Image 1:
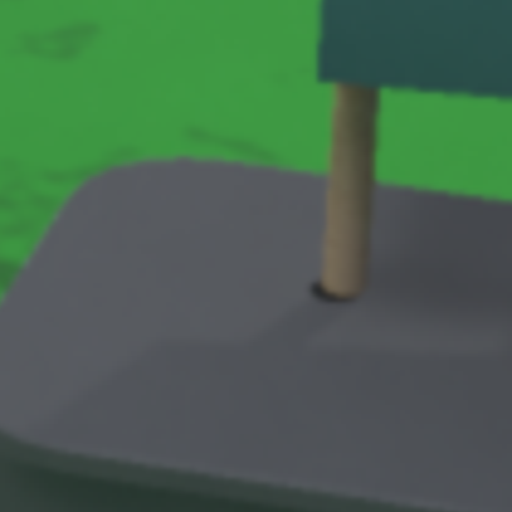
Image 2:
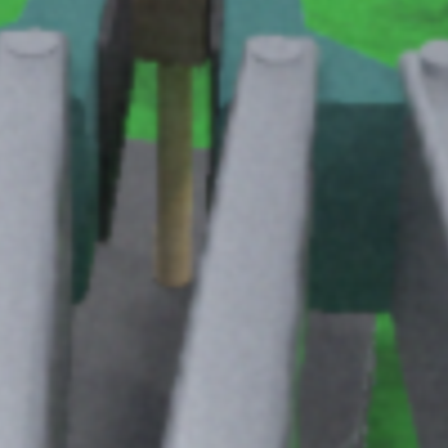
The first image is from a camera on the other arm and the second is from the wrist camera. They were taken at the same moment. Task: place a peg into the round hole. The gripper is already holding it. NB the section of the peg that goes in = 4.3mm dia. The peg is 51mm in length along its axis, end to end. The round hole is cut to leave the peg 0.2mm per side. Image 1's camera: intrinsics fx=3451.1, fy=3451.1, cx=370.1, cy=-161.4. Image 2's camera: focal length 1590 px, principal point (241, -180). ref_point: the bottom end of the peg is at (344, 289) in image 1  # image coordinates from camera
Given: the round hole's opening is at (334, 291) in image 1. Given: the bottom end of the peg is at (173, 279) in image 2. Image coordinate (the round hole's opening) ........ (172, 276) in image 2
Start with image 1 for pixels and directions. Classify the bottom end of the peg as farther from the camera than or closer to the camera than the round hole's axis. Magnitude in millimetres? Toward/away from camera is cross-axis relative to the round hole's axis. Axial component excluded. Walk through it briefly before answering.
Image 1: tip at (344, 289), round hole at (334, 291)
Image 2: tip at (173, 279), round hole at (172, 276)
Let g be the gap along the axis, d the offset away from image 1's camera, and s the offset to the right in image 1
s ≈ 1.0 mm
In image 1 it looks 0.2 mm out along the axis: 0.89 g + 0.46 d = 0.2
In image 2 it looks 0.1 mm across the axis (right is positive): 1.0 d - 0.02 s = 0.1
Solving: g = 0.2 mm, d = 0.1 mm
Answer: farther, 0.1 mm
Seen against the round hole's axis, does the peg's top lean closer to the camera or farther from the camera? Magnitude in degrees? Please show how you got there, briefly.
If it were straight, the peg would be seen about 63° from end-on
It's seen about 61° from end-on
Its top leans 63 - 61 = 2° closer to the camera, so its tip points farther from the camera
Answer: closer, 2°
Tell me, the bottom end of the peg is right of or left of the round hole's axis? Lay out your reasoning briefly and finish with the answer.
Tip at (344, 289), round hole at (334, 291)
Gap along the axis ≈ 0.2 mm
Pushed straight in, it lands at (344, 291)
Its miss has a component of 10.3 px right
Scale that way ≈ 10.58 px/mm
Offset = 10.3 / 10.58 = 1.0 mm
Answer: right
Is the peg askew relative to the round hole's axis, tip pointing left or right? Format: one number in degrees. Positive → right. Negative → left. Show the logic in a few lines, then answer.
Tip at (344, 289)
20 mm back along its center line: (356, 98)
If it were straight, that would be at (358, 96)
The difference has a component of 1.5 px left
At about 10.81 px/mm, that's 1.5 / 10.81 = 0.1 mm
Its top leans asin(0.1 / 20) = 0° that way
Answer: 0
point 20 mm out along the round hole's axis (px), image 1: (347, 97)
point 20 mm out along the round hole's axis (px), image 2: (179, 136)
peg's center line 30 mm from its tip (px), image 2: (174, 63)
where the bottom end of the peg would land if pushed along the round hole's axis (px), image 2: (172, 281)
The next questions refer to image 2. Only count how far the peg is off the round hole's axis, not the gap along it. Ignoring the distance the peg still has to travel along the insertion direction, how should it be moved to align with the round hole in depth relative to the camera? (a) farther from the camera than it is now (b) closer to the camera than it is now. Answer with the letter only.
a
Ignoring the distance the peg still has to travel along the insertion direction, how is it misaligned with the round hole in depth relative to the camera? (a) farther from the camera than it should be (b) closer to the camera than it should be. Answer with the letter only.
b
